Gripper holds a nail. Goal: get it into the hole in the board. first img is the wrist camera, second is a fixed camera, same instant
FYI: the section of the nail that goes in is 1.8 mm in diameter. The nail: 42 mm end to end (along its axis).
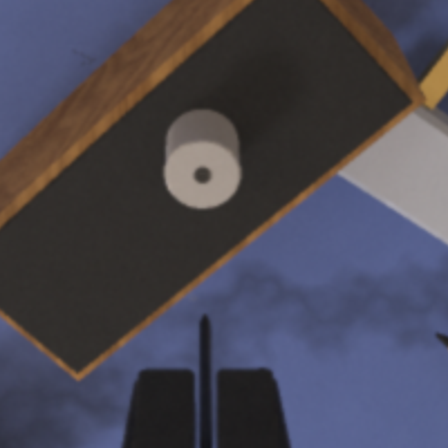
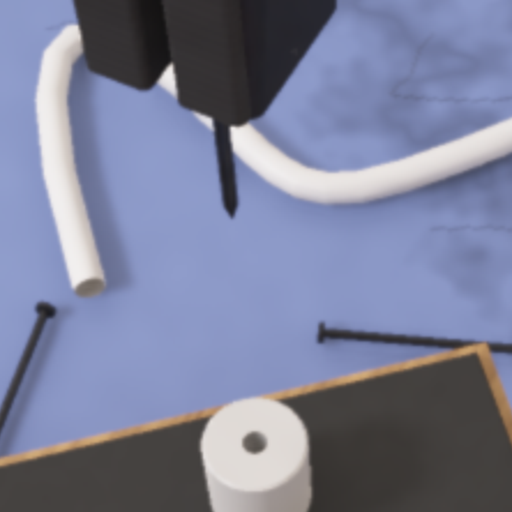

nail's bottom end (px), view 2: x=232, y=218
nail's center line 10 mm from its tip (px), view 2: x=225, y=160
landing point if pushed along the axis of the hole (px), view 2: x=257, y=438
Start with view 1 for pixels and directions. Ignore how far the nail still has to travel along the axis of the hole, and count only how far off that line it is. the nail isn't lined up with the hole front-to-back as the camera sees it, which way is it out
forward, toward the camera
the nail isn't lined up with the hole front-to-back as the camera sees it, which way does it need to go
back, away from the camera
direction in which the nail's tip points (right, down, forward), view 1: [0.01, -0.51, 0.86]
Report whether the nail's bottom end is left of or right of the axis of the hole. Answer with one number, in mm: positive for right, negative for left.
0.0
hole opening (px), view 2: x=254, y=442
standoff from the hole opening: 49.9 mm
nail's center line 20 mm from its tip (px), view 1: x=205, y=393
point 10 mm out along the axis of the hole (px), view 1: x=203, y=198
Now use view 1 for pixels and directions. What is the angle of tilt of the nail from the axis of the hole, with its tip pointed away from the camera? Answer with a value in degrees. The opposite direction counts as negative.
0
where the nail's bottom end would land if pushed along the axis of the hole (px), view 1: x=202, y=172
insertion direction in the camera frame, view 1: [0.01, -0.51, 0.86]
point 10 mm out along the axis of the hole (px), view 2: x=250, y=405
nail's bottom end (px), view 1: x=204, y=313
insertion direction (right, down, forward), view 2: [0.07, 0.50, 0.86]
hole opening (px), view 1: x=202, y=175
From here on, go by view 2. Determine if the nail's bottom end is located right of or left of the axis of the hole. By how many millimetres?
0.4 mm right
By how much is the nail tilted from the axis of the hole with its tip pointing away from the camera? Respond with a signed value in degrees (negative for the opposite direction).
0
